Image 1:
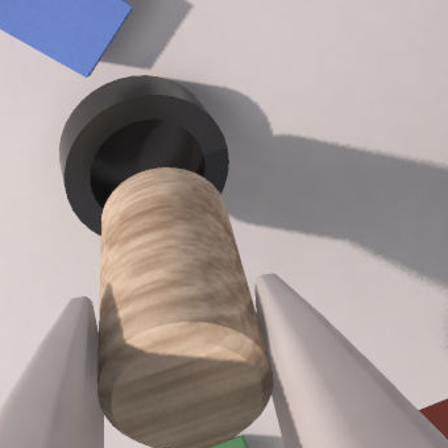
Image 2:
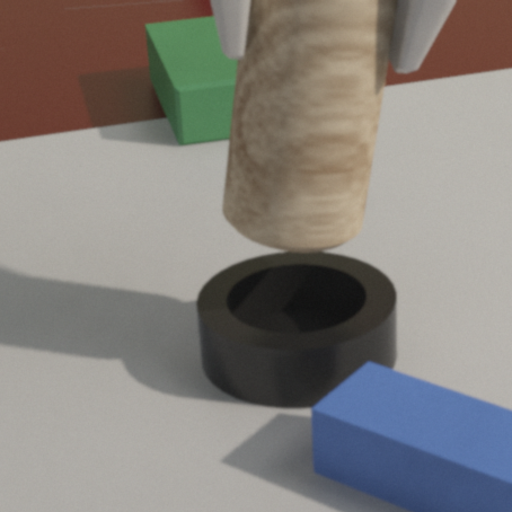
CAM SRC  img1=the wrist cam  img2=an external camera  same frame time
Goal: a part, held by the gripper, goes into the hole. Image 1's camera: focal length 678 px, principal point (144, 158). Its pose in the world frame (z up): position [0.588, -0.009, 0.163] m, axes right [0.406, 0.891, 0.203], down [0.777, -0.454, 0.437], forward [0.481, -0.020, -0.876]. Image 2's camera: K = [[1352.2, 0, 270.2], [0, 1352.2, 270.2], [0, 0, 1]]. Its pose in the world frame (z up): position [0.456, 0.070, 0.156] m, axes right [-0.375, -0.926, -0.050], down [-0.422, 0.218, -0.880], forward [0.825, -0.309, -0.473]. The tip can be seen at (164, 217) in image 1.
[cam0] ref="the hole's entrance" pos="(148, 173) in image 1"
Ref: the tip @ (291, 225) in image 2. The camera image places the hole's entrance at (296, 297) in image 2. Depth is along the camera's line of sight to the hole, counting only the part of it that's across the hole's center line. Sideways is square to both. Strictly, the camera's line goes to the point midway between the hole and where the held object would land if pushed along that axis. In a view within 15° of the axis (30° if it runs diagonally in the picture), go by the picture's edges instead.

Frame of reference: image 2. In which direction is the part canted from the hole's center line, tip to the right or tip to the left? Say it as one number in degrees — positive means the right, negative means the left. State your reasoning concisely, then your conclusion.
Tip at (291, 225)
30 mm back along its center line: (311, 74)
If it were straight, that would be at (283, 74)
The difference has a component of 27.0 px to the right
At about 5.61 px/mm, that's 27.0 / 5.61 = 4.8 mm
Its tail end leans asin(4.8 / 30) = 9° that way, so its tip points to the left
Answer: -9
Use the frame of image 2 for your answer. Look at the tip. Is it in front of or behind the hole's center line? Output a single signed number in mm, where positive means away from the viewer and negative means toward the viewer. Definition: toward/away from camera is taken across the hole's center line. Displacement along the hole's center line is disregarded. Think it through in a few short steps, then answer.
Image 2: tip at (291, 225), hole at (296, 297)
Image 1: tip at (164, 217), hole at (148, 173)
Let g be the gap along the axis, d the offset away from image 2's camera, and s the offset to the right in image 2
s ≈ -0.3 mm
In image 2 it looks 13.6 mm out along the axis: 0.87 g + 0.49 d = 13.6
In image 1 it looks 9.9 mm out along the axis: 0.5 g + 0.82 d - 0.28 s = 9.9
Solving: g = 13.5 mm, d = 3.7 mm
Answer: 3.7
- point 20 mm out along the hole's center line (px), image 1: (168, 219)
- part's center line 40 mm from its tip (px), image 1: (181, 353)
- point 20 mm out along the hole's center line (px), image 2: (291, 202)
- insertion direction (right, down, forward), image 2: [0.05, 0.88, 0.47]
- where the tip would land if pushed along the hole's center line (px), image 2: (294, 287)
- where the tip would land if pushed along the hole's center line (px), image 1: (150, 187)
